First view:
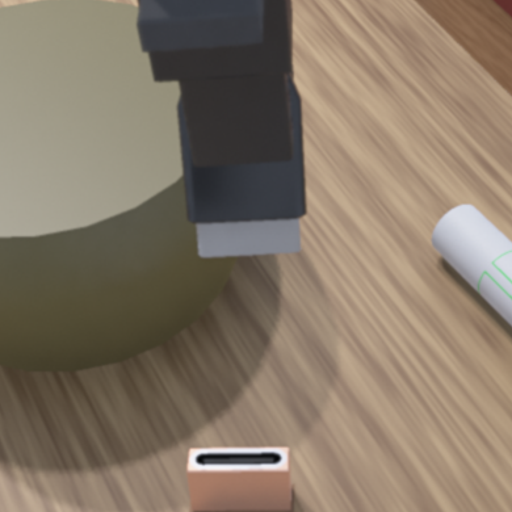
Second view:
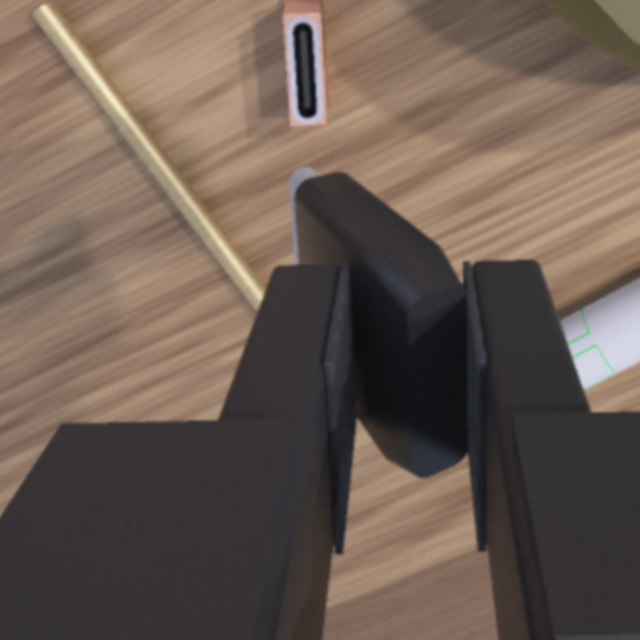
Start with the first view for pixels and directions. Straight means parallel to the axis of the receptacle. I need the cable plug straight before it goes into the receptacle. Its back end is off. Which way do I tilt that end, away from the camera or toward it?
Toward the camera.
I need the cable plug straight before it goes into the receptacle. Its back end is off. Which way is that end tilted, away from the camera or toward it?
Away from the camera.
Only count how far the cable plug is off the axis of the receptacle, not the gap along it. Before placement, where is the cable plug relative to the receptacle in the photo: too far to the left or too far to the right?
It's too far to the right.
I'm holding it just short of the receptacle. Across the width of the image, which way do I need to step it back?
To the left.
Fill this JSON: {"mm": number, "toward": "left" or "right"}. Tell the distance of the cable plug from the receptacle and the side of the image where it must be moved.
{"mm": 7.4, "toward": "left"}
